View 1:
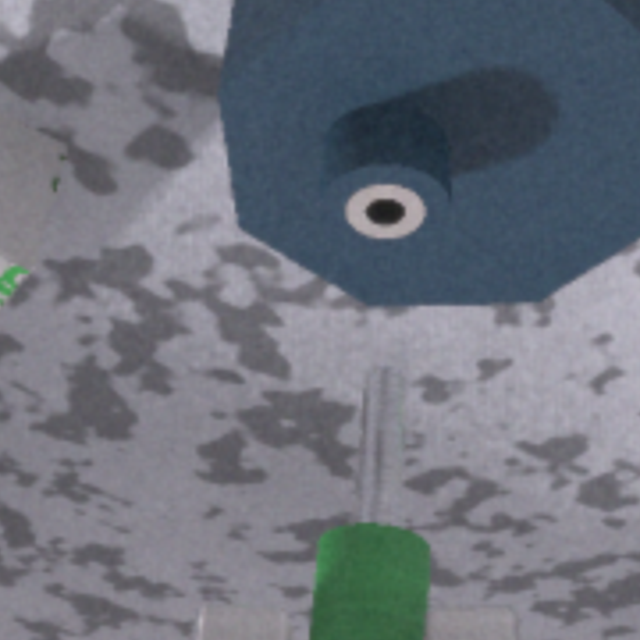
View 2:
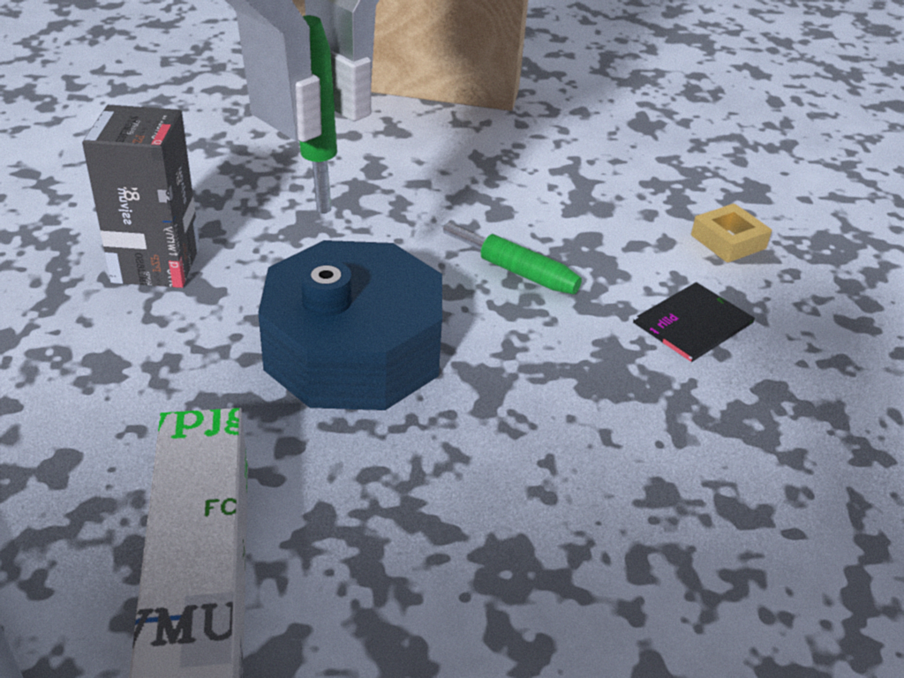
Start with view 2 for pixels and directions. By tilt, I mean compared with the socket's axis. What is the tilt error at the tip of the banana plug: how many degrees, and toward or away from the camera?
2° away from the camera
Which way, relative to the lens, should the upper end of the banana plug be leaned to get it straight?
Away from the lens
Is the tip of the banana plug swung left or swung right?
It's swung right.
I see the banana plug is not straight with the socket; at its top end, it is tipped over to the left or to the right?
It is tipped to the left.
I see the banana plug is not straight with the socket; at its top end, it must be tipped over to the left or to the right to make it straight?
It must be tipped to the right.
